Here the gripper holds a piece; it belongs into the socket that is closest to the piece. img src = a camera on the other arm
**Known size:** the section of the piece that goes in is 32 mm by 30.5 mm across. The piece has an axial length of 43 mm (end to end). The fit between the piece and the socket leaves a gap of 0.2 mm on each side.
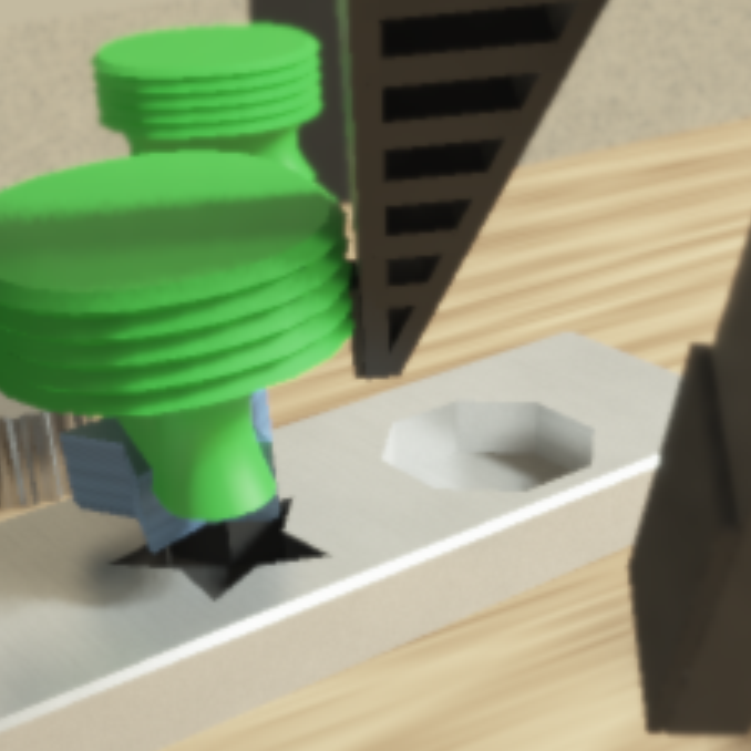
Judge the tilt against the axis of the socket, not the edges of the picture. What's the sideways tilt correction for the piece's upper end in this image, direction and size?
Right, 2°

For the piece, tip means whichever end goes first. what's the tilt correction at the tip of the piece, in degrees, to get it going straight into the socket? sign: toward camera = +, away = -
+2°

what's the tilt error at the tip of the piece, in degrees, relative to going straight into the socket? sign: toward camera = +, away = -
-2°

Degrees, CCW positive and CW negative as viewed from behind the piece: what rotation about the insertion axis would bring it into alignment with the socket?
13°

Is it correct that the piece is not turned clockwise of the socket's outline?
No

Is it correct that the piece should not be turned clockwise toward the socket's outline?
Yes

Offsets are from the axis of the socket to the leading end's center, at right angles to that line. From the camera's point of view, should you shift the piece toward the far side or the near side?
The near side

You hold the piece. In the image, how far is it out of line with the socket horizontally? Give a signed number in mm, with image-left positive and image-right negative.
+4.5 mm

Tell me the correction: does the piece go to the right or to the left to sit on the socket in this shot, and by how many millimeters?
To the right, 4.5 millimeters
